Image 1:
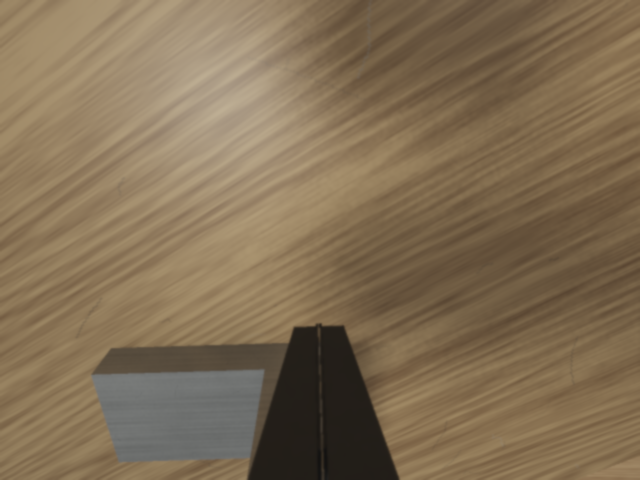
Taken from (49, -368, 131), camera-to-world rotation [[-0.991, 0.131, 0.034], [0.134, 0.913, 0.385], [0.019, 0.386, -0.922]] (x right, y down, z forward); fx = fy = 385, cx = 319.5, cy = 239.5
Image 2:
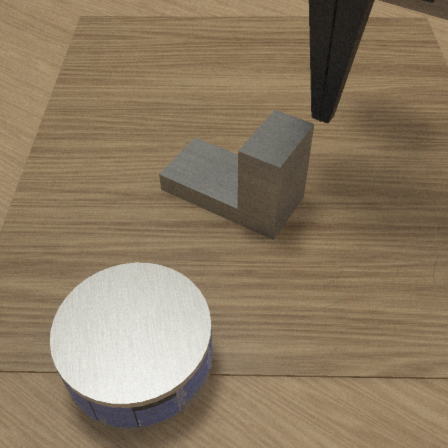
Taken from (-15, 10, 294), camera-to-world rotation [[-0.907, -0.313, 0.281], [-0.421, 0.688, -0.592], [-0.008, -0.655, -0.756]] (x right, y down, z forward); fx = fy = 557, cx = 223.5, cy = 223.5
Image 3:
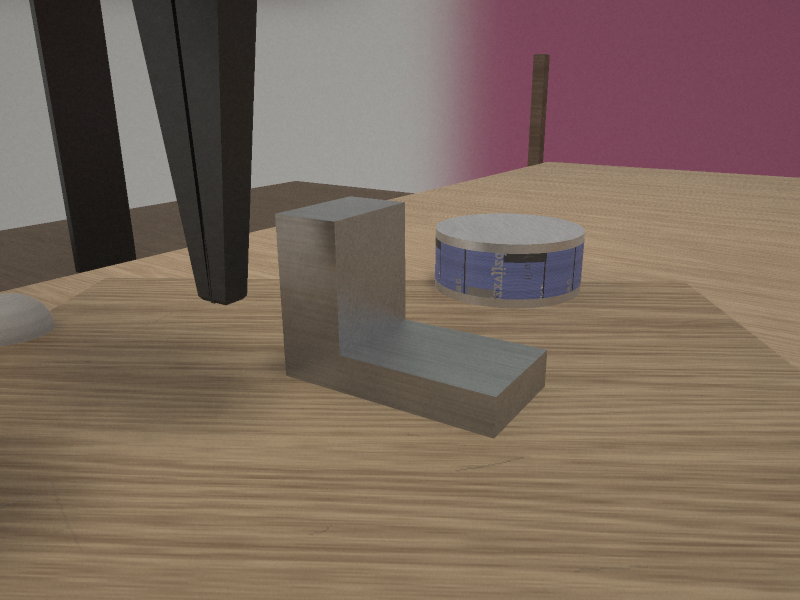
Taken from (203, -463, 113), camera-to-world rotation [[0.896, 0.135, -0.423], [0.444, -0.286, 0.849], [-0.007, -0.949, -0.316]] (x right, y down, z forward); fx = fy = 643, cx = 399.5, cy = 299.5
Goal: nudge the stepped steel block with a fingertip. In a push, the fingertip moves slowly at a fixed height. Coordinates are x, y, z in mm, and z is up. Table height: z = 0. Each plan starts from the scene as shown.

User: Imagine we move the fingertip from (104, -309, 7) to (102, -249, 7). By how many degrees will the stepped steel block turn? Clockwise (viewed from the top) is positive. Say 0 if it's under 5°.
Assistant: -23

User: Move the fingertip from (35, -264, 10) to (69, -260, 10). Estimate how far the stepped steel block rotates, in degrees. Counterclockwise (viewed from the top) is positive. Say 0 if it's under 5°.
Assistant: 11

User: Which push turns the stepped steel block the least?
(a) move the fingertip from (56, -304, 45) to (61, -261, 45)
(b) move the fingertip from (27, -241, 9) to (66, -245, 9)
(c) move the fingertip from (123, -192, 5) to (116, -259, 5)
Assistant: (b)

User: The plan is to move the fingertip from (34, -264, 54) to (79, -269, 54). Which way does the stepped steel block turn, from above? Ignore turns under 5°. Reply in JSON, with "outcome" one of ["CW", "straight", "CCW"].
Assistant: {"outcome": "CCW"}
